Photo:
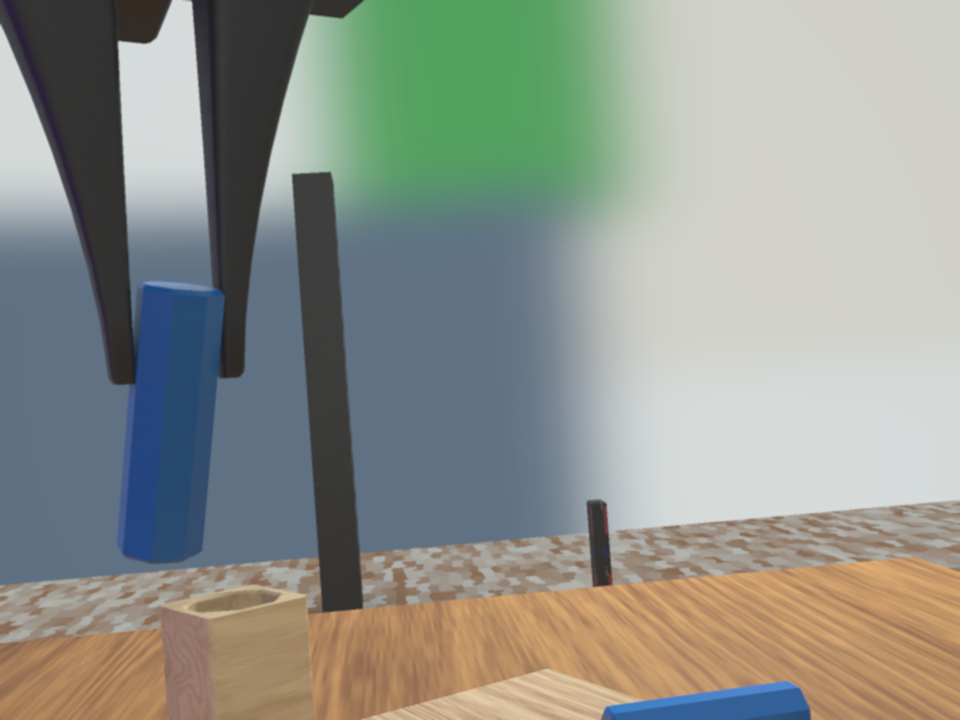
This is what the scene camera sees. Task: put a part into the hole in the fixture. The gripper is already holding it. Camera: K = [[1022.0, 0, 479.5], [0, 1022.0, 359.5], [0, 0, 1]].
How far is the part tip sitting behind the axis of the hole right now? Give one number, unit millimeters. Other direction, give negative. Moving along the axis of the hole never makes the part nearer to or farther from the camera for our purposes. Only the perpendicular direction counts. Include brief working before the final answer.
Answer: Leading end at (159, 551), hole at (233, 600)
Gap along the axis ≈ 12.8 mm
Pushed straight in, it lands at (162, 601)
Its miss has a component of 8.2 px away from the viewer
Scale that way ≈ 0.75 px/mm
Offset = 8.2 / 0.75 = 10.9 mm
Answer: 10.9
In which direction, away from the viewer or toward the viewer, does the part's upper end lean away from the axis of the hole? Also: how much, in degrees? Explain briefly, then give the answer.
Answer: If it were straight, the part would be seen about 82° from end-on
It's seen about 71° from end-on
Its upper end leans 82 - 71 = 11° toward the viewer, so its leading end points away from the viewer
Answer: 11° toward
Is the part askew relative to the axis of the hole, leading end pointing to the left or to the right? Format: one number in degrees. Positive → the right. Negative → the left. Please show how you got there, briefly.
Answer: Leading end at (159, 551)
50 mm back along its center line: (175, 361)
If it were straight, that would be at (146, 359)
The difference has a component of 29.4 px to the right
At about 4.09 px/mm, that's 29.4 / 4.09 = 7.2 mm
Its upper end leans asin(7.2 / 50) = 8° that way, so its leading end points to the left
Answer: -8
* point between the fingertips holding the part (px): (178, 381)
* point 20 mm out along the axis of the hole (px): (227, 521)
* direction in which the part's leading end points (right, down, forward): [-0.12, 0.98, 0.13]
